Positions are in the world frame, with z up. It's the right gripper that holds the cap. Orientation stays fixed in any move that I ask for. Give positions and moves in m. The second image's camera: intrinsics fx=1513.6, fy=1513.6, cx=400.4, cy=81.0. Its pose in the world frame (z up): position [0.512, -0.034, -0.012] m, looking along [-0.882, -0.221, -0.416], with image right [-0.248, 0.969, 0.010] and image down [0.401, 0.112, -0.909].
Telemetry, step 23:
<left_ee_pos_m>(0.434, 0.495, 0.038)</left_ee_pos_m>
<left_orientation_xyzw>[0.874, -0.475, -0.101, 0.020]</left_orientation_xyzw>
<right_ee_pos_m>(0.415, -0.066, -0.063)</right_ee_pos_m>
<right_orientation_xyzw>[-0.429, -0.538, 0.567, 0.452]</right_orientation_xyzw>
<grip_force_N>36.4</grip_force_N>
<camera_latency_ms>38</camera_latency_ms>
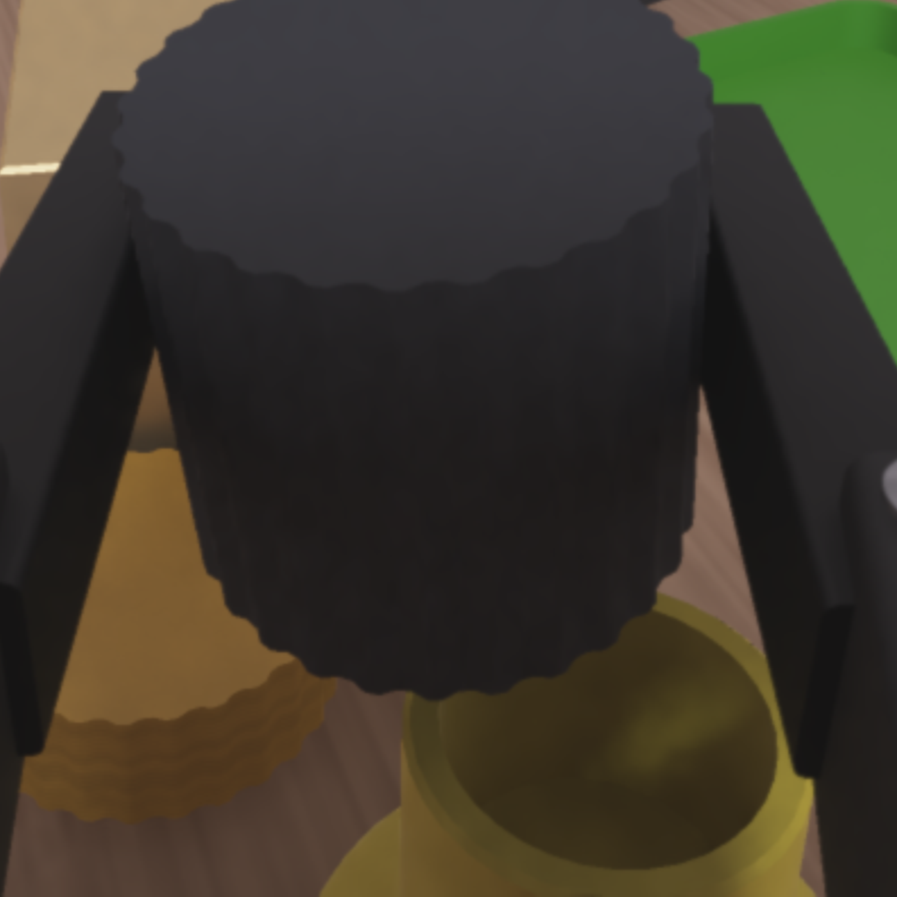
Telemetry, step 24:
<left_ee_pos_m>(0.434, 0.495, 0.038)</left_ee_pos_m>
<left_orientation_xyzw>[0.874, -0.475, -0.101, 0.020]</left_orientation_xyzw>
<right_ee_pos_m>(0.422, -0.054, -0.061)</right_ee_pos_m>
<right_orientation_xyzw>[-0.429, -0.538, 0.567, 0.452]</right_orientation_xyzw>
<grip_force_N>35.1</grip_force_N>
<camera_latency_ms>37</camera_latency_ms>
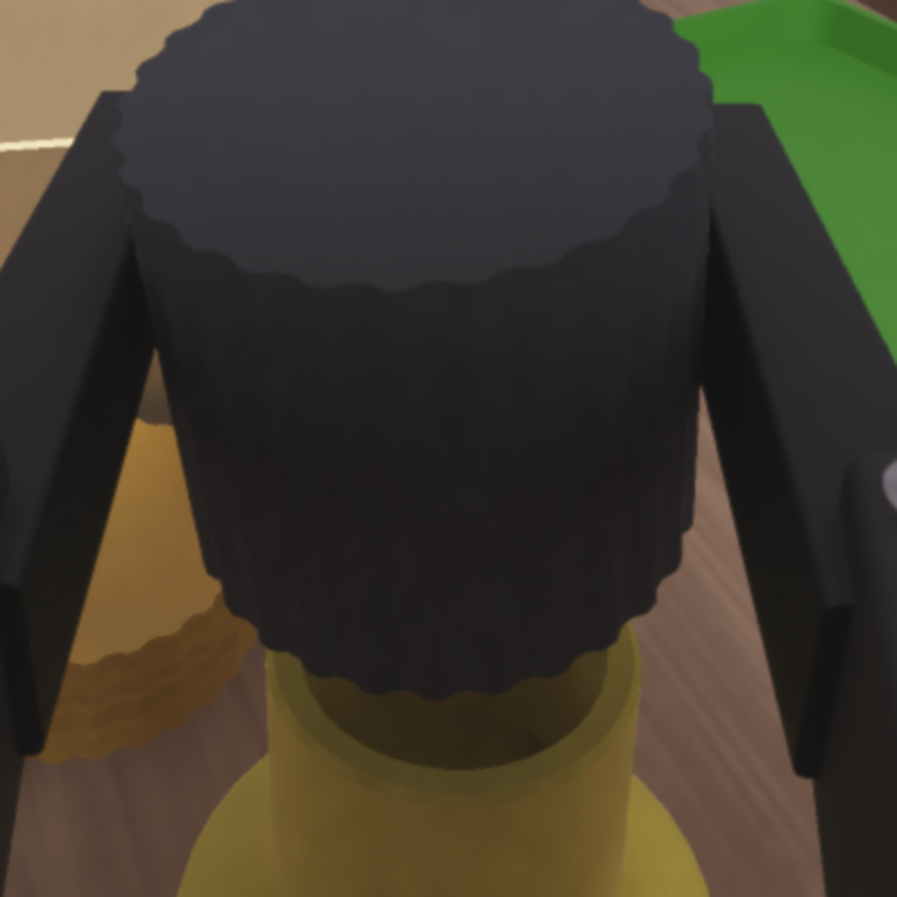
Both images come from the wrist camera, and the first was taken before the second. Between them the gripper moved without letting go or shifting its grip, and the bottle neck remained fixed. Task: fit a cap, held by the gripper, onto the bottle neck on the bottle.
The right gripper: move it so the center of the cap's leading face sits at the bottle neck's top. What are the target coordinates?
(0.422, -0.053, -0.076)
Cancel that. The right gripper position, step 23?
(0.415, -0.066, -0.063)
